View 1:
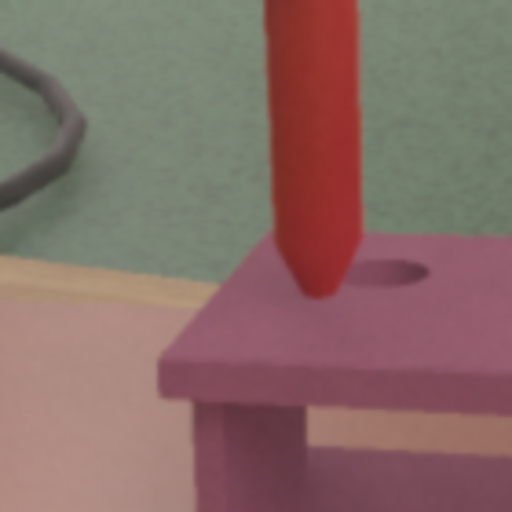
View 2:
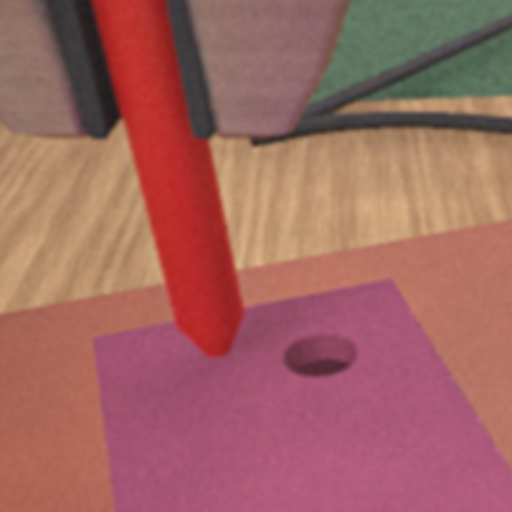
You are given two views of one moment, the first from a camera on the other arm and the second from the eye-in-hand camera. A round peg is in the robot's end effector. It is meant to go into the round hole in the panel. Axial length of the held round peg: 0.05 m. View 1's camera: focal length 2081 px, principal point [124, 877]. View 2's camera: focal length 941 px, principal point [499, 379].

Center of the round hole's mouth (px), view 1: [381, 273]
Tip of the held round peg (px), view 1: [319, 293]
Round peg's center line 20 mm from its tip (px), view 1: [312, 67]
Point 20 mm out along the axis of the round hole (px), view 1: [383, 56]
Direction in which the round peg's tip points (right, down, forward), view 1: [0.08, 0.83, 0.54]
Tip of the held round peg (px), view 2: [217, 350]
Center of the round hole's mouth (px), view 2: [320, 354]
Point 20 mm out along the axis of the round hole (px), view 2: [302, 211]
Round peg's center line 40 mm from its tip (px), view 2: [141, 17]
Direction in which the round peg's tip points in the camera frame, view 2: [0.01, 0.80, 0.59]
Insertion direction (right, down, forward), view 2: [-0.01, 0.80, 0.60]
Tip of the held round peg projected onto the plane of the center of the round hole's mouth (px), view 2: [220, 360]
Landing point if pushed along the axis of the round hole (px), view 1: [320, 310]
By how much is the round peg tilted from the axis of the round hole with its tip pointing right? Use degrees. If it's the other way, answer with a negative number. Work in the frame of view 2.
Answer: +1.1
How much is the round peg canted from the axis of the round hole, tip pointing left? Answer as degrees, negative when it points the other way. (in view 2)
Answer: -1.1
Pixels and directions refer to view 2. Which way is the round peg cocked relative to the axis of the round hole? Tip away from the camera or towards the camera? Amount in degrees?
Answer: Towards, 0.9°
